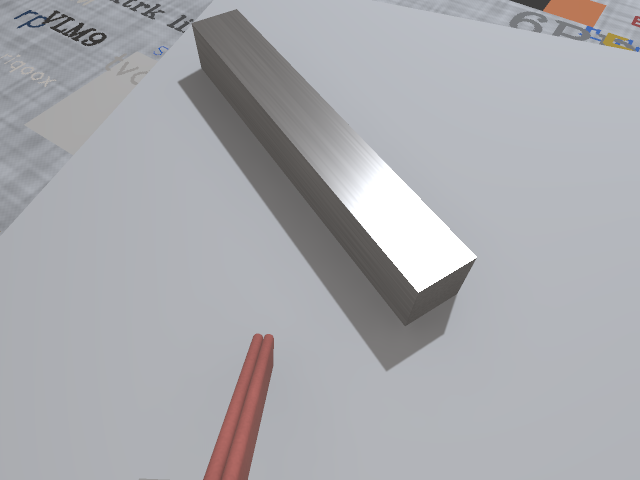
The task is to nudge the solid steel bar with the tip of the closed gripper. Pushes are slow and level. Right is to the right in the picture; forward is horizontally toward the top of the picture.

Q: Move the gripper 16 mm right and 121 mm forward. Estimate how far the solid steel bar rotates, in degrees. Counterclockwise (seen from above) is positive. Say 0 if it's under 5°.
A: 0
